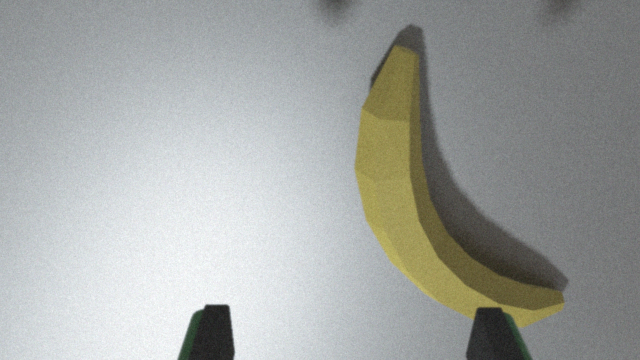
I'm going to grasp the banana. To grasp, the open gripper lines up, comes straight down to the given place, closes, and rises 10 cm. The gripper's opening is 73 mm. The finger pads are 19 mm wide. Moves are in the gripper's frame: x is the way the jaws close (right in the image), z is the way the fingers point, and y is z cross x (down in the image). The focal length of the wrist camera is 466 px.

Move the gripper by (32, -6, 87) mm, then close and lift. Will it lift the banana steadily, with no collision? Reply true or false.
true

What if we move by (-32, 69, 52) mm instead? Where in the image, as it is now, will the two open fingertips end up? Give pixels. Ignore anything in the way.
(197, 347) and (350, 349)

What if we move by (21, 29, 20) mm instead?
(304, 344) and (498, 346)

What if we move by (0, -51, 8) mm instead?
(221, 170) and (494, 173)

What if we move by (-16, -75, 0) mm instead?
(133, 93) and (453, 97)

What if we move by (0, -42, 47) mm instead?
(245, 141) and (453, 143)
